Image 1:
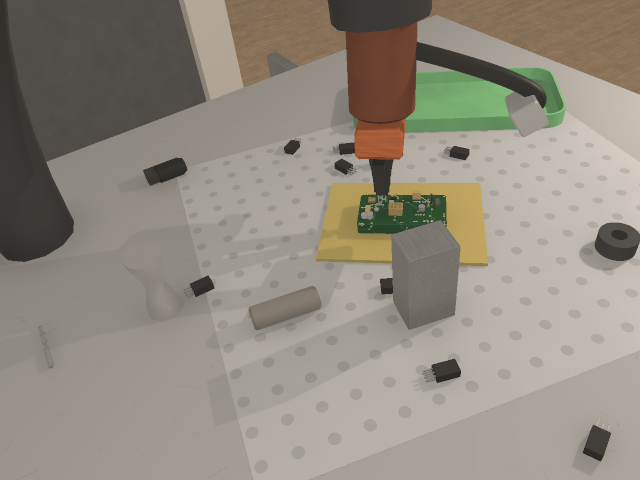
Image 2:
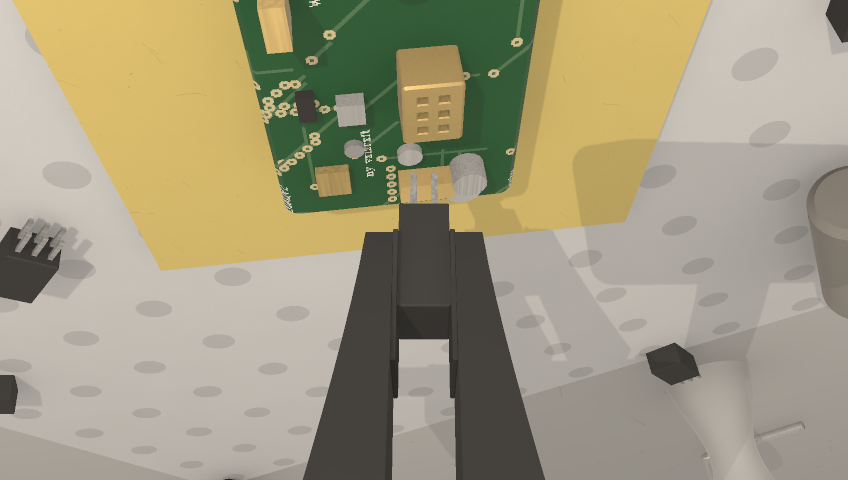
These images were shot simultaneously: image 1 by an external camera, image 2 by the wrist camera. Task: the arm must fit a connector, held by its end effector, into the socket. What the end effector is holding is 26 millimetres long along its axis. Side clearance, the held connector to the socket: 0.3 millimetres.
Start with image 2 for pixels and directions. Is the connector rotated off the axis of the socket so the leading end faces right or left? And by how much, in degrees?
Right, 7 deg
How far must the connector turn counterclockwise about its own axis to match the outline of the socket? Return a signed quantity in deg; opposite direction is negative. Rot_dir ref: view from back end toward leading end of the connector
0
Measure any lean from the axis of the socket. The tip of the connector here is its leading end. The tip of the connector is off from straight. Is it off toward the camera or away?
away
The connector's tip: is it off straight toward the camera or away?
Away, by 2°.
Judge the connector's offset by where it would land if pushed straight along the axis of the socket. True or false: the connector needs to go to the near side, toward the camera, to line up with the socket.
True
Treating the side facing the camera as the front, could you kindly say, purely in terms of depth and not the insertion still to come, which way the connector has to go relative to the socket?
Toward the front
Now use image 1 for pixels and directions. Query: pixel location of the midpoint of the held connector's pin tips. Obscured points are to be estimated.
(382, 200)
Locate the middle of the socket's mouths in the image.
(395, 205)
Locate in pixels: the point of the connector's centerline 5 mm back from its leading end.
(382, 195)
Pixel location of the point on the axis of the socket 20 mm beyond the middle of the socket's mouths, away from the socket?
(395, 189)
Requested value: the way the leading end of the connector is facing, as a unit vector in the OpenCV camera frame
[0.07, 0.81, 0.58]
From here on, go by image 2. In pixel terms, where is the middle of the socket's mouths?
(433, 115)
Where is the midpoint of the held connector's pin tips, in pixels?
(424, 187)
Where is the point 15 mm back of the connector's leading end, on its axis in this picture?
(424, 260)
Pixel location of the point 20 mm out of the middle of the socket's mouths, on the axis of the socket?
(451, 216)
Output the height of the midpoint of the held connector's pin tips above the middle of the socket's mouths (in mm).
4.6 mm
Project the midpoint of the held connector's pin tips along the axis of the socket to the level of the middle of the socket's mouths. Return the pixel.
(420, 166)
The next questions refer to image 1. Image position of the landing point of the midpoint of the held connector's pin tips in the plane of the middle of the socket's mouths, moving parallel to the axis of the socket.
(382, 204)
